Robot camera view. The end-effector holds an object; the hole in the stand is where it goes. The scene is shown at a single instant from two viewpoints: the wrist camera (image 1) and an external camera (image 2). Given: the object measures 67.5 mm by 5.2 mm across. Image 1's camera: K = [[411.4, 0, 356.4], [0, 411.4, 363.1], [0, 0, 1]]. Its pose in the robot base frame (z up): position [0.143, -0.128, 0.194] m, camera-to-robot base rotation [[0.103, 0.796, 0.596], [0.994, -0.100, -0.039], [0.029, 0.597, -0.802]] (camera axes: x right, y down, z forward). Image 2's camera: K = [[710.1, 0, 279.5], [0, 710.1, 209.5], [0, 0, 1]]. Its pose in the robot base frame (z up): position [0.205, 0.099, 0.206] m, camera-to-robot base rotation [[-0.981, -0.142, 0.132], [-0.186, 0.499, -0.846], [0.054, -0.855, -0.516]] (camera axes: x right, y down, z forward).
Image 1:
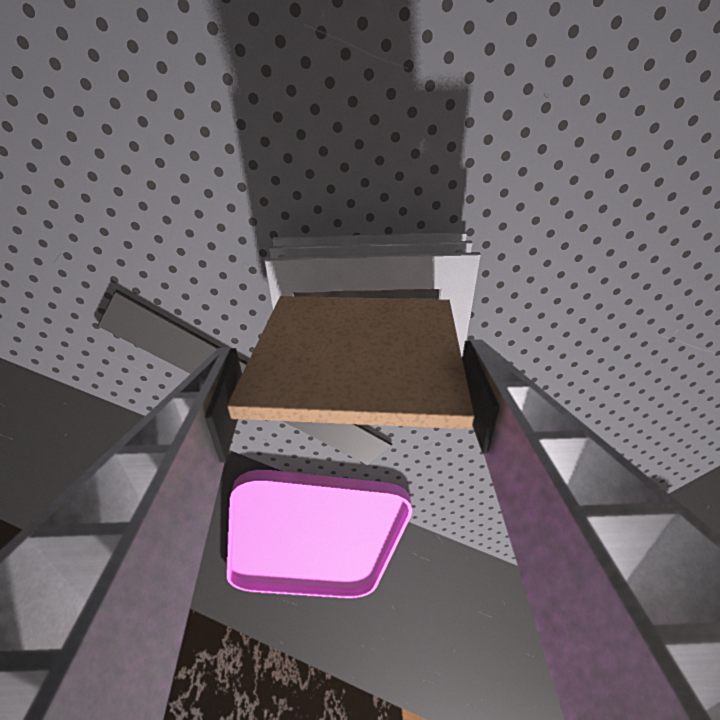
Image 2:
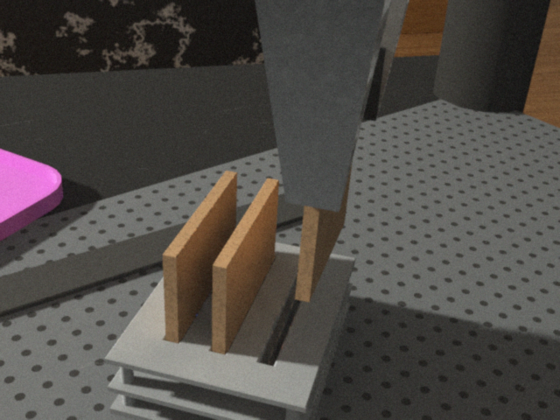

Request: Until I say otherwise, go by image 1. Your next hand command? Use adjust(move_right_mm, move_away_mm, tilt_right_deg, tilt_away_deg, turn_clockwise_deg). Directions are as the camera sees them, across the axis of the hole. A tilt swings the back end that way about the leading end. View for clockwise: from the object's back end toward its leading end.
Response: adjust(1.6, 11.0, 6, 0, 0)
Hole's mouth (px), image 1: [366, 297]
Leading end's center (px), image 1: [363, 303]
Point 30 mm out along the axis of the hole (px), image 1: [370, 331]
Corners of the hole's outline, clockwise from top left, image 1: [292, 293], [440, 289], [438, 300], [294, 304]
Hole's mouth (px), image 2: [289, 307]
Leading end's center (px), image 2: [322, 257]
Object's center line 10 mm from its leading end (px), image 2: [325, 234]
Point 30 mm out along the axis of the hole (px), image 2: [294, 247]
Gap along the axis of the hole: 26.0 mm
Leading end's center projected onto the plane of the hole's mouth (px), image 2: [316, 309]
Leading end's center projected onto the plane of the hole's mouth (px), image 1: [361, 275]
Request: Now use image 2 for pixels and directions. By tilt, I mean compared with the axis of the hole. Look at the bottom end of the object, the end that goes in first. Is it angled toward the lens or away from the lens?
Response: toward
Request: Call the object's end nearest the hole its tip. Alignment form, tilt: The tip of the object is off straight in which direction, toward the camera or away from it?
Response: The tip is off straight by 6° toward the camera.
